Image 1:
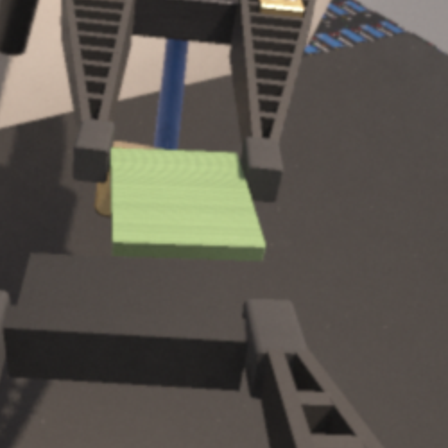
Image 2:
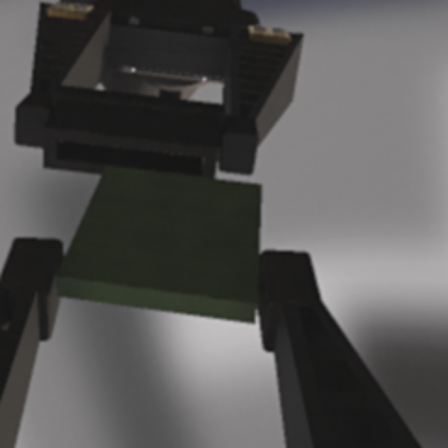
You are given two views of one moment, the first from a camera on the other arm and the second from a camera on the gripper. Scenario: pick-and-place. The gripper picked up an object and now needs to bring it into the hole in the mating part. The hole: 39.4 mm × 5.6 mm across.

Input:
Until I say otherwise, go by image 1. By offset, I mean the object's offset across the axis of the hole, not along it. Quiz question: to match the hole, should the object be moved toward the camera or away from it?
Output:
Toward it
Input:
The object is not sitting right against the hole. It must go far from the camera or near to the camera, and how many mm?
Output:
Near to the camera, by 2.6 mm.
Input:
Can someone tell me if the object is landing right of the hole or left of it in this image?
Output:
It's landing right of it.
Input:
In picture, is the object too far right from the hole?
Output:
Yes
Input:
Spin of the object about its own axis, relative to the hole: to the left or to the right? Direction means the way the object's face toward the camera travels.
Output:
Right
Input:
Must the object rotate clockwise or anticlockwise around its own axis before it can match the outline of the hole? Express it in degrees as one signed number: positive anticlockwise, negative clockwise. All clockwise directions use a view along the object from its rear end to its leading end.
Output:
-3
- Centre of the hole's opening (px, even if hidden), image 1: (129, 277)
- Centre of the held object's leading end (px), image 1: (188, 251)
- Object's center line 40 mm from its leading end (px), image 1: (174, 161)
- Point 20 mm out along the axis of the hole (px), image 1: (134, 222)
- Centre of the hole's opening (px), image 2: (129, 158)
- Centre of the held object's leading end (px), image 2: (182, 183)
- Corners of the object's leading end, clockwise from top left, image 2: (105, 165), (262, 183), (260, 201), (105, 183)
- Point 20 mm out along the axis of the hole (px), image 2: (120, 201)
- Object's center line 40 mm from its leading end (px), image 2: (156, 291)
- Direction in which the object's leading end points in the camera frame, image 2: [0.15, -0.41, 0.90]
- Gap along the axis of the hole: 12.2 mm
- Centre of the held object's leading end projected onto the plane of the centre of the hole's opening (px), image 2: (184, 158)
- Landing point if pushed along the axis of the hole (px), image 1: (189, 286)
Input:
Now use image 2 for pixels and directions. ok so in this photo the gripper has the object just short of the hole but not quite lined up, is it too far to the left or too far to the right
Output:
too far to the right
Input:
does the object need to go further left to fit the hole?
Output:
yes
